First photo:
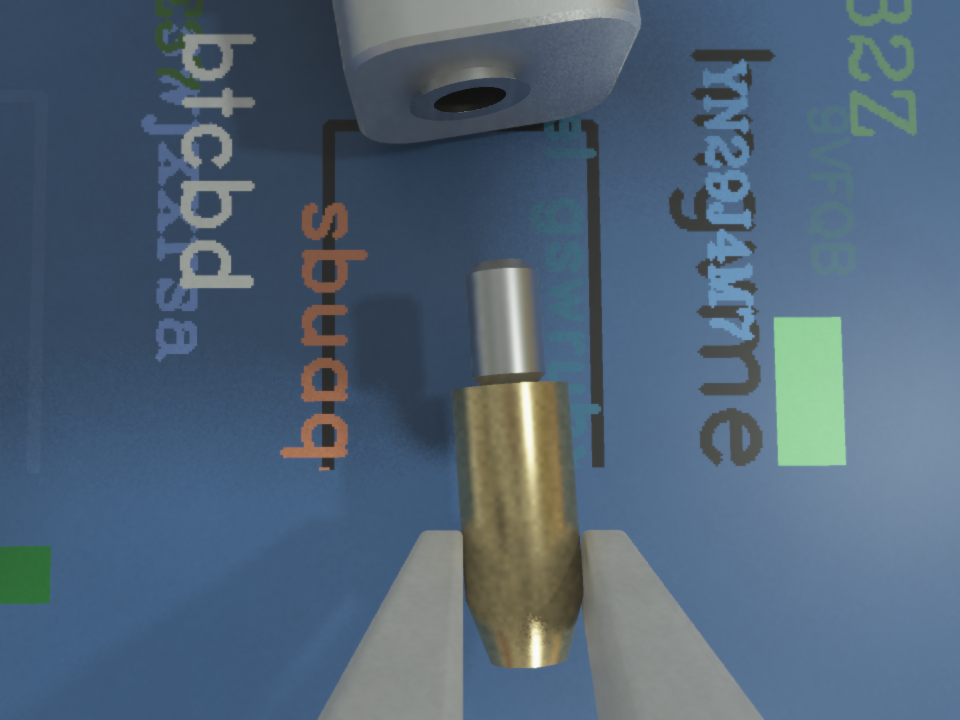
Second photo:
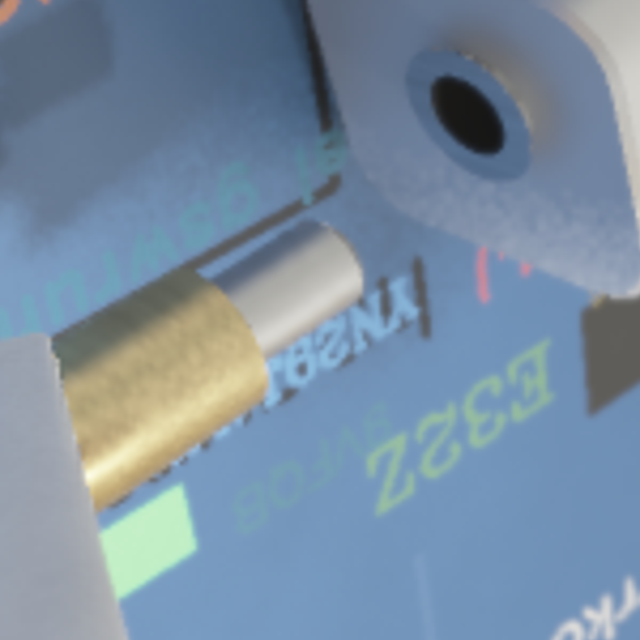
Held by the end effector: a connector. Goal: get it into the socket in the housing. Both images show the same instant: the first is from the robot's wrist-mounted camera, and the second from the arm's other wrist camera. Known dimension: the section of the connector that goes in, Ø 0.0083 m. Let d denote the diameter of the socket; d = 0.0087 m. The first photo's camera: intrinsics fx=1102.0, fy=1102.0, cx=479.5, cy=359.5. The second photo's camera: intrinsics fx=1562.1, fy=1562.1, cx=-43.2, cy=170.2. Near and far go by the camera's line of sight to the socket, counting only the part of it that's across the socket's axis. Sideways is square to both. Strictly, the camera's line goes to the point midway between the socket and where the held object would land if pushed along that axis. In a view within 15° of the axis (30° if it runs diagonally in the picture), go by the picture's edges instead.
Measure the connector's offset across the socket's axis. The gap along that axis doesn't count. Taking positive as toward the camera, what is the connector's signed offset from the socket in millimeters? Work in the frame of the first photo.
+4 mm
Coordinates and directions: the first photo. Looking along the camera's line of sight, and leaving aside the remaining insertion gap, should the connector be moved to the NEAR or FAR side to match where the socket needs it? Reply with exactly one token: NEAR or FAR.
FAR
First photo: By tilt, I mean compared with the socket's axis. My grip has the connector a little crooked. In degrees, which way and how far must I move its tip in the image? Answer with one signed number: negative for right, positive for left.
6°
